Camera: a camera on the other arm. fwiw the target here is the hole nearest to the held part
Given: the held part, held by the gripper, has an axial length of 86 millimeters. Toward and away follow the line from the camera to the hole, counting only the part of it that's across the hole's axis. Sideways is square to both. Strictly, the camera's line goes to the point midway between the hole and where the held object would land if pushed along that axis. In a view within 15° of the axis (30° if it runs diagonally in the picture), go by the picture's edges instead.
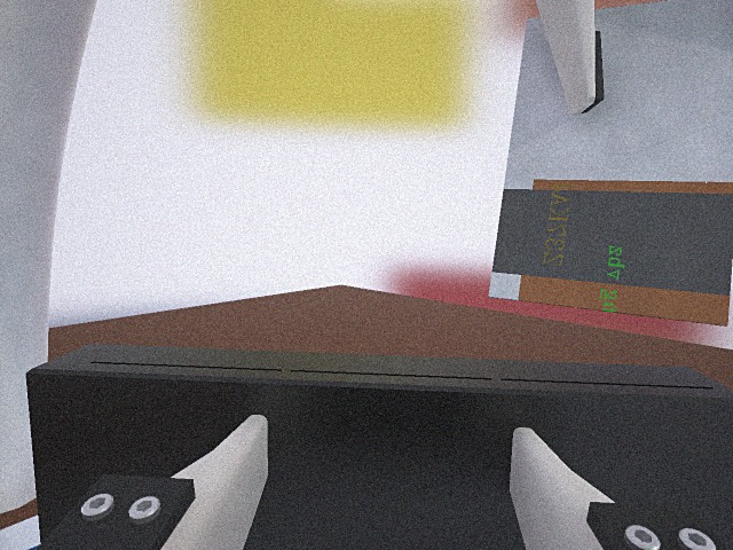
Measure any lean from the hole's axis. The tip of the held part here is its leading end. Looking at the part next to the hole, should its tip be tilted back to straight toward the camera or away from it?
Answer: Its tip should be tilted back away from the camera.
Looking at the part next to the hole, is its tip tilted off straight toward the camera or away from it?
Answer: Its tip is tilted off toward the camera.
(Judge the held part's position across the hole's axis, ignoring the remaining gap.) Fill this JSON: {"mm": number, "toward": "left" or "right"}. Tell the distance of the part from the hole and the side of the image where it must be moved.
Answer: {"mm": 4, "toward": "right"}
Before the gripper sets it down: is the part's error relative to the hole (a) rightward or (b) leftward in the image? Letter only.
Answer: b
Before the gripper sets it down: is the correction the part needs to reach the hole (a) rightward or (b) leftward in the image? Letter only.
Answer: a
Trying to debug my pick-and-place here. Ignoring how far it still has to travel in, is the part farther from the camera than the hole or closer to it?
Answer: Closer
